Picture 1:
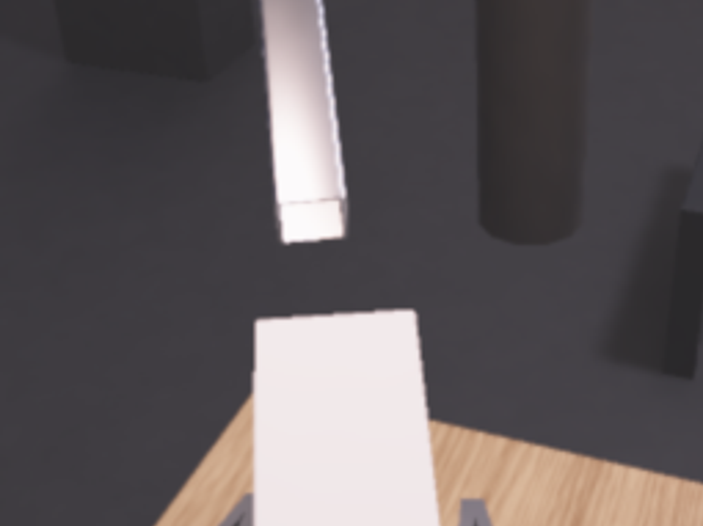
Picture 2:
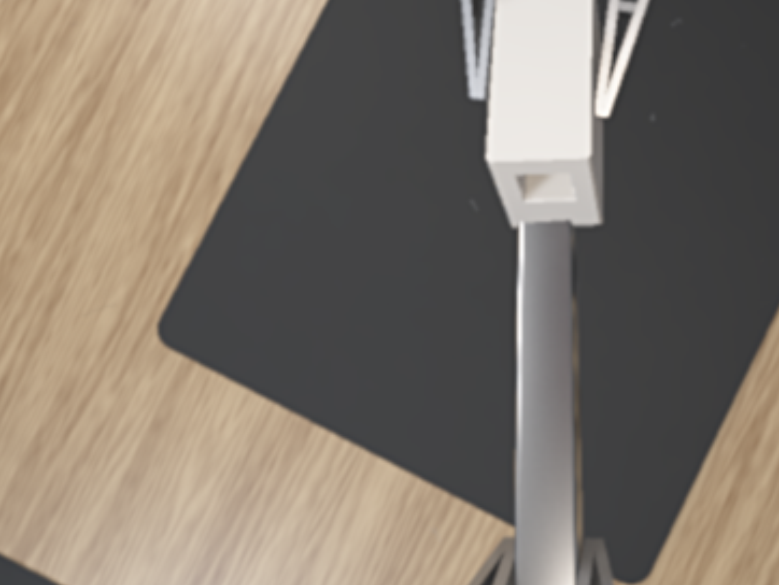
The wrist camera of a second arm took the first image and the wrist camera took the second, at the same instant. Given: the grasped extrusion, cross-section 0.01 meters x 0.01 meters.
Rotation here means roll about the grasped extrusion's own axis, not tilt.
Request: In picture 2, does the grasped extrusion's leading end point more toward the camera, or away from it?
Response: away
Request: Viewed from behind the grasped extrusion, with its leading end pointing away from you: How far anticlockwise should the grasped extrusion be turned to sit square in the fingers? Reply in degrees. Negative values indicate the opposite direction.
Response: 0
